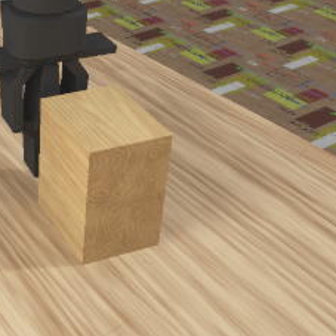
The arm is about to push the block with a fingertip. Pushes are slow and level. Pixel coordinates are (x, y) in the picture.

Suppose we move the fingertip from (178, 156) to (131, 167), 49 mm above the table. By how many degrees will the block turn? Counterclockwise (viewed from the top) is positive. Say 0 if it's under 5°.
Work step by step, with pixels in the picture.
In the picture, it goes mostly left.
The center of mass is at (99, 171). Projected to the push's height, it's at (100, 159).
The push's line passes below the center of mass.
Pushing left, below the center of mass, turns it clockwise.
Answer: -11
